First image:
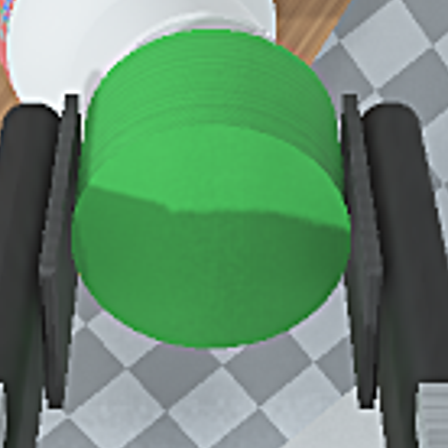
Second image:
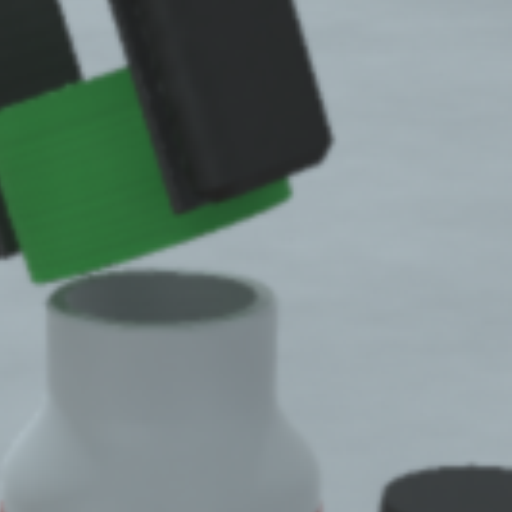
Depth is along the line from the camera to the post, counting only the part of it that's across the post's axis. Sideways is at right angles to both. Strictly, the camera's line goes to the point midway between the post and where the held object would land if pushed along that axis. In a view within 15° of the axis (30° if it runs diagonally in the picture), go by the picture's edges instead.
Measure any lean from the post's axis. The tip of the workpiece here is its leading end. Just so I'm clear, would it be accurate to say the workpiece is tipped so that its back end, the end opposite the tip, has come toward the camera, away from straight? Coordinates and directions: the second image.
No
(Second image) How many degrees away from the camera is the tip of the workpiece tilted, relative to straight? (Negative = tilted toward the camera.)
-10°
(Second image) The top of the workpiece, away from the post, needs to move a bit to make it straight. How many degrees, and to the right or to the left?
18° to the right
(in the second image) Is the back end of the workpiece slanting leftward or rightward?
It slants leftward.
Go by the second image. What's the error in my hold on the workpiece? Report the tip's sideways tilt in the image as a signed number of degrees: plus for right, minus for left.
18°
